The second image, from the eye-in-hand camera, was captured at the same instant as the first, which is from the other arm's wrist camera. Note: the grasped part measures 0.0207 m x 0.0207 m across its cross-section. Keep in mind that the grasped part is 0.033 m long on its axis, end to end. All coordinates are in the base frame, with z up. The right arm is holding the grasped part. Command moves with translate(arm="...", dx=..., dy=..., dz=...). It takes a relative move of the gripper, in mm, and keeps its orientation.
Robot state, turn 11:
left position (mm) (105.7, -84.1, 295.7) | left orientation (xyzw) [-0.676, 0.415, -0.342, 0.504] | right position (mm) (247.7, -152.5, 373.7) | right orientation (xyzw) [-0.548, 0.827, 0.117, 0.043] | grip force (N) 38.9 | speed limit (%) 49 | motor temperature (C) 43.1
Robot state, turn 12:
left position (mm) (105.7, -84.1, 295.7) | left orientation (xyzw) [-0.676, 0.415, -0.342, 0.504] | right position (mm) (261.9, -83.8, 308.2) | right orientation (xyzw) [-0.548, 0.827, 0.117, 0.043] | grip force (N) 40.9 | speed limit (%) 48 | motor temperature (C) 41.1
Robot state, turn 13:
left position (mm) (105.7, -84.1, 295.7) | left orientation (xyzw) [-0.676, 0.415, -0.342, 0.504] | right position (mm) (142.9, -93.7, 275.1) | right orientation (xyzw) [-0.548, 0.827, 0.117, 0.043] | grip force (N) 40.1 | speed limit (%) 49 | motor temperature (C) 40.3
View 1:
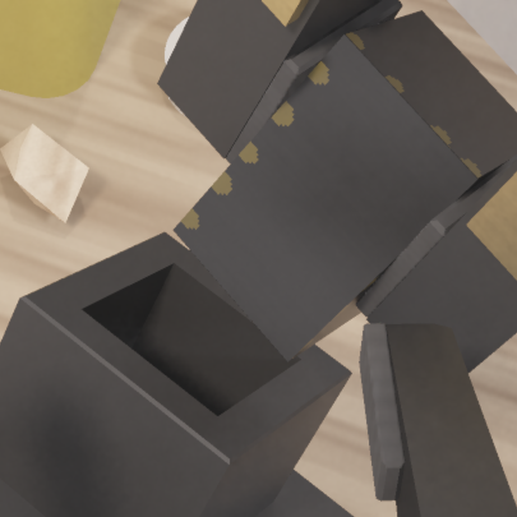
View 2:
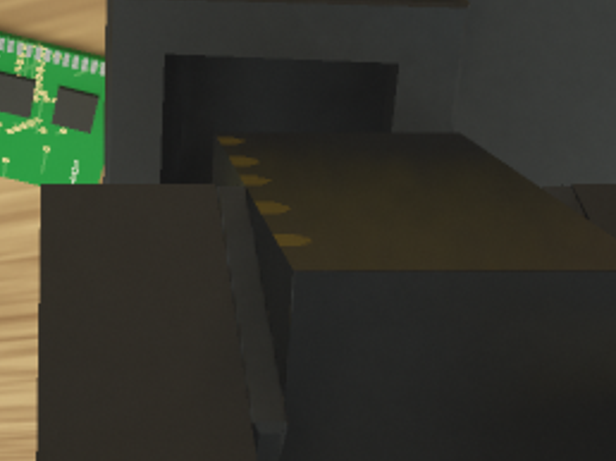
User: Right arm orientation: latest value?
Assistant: [-0.548, 0.827, 0.117, 0.043]
